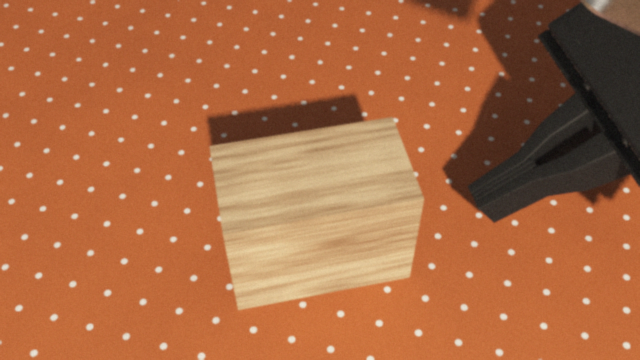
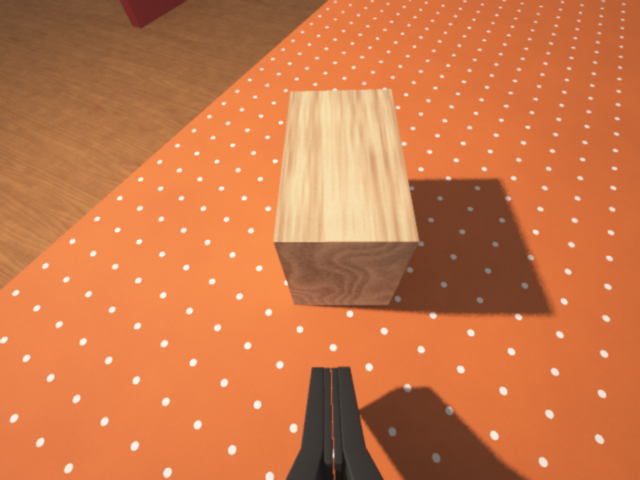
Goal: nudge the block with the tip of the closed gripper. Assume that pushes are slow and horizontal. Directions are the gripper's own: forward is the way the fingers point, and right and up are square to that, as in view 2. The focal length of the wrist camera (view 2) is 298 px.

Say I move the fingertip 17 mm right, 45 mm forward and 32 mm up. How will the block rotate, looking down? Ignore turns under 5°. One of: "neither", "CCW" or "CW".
CCW

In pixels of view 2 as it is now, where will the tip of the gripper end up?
(364, 255)

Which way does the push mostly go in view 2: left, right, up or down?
up
